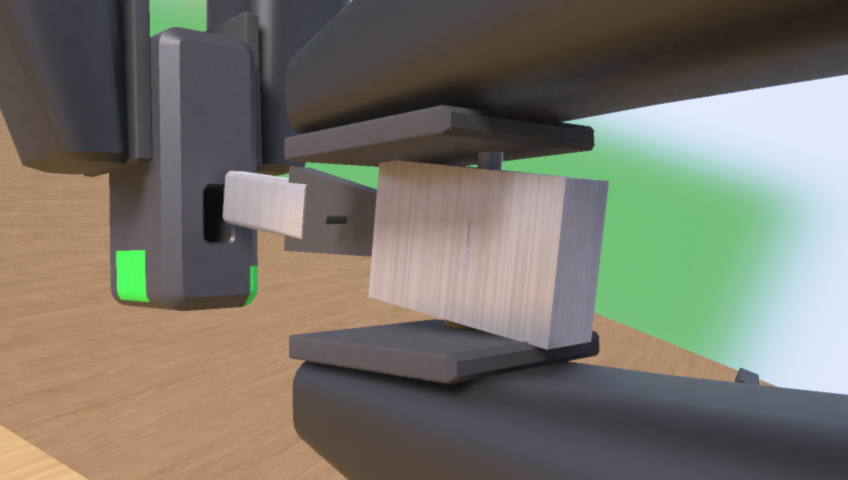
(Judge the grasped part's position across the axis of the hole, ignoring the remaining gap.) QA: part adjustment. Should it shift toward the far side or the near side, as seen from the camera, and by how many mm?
Near side, 1.9 mm
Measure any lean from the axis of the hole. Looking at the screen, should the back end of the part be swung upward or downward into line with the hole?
upward
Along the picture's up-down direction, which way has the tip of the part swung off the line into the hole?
Upward
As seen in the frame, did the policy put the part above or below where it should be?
Above
